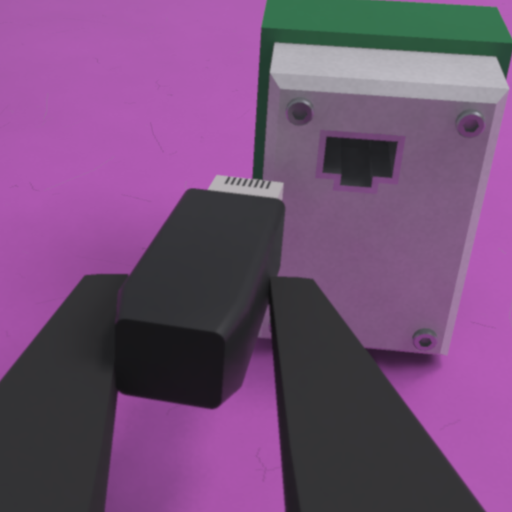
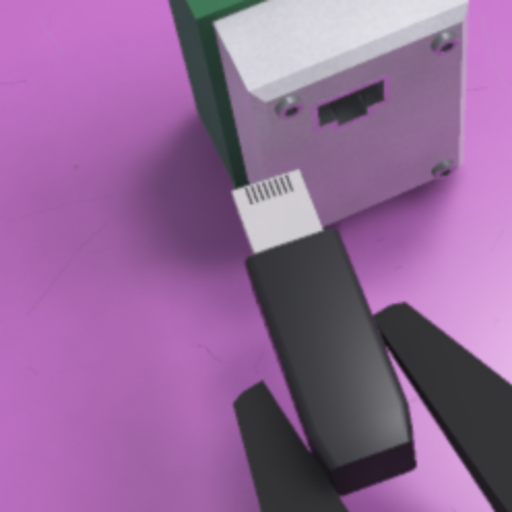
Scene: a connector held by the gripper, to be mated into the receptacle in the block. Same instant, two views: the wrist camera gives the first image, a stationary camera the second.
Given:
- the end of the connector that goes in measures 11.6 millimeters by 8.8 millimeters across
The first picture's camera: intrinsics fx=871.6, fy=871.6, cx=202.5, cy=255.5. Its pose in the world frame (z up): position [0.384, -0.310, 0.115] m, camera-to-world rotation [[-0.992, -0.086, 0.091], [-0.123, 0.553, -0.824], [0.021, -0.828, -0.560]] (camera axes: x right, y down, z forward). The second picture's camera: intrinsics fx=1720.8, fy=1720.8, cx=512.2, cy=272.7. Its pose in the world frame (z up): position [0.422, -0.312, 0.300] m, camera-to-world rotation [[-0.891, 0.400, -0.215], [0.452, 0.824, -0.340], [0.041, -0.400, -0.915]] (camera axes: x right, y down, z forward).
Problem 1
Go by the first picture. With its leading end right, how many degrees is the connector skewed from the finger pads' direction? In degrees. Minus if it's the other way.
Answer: 12

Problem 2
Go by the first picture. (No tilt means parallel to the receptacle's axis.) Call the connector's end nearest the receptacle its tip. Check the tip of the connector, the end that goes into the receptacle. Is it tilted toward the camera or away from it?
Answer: Away from it

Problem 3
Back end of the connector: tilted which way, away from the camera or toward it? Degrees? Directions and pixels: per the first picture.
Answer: Toward the camera, 9°

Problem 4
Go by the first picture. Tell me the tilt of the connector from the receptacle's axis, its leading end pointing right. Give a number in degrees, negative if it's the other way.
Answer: 5

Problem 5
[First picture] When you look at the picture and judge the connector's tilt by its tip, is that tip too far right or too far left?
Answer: The tip is too far right.

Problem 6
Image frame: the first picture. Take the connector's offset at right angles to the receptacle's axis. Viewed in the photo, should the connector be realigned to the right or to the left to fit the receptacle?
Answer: Right

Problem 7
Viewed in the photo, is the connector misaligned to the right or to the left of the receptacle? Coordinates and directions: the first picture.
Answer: Left

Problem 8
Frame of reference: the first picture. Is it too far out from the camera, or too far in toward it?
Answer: Too far out from the camera, 5.4 mm.
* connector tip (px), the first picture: (248, 196)
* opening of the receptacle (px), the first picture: (359, 157)
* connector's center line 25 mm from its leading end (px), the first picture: (220, 256)
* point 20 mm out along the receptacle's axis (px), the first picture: (362, 217)
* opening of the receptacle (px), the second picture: (351, 103)
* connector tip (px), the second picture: (268, 190)
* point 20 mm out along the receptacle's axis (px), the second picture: (402, 199)
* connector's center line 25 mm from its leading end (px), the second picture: (313, 310)
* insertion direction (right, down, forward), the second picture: [-0.45, -0.82, 0.34]
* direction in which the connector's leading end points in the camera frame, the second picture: [-0.36, -0.79, 0.49]
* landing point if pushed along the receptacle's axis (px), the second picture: (253, 162)
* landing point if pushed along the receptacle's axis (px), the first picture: (251, 179)
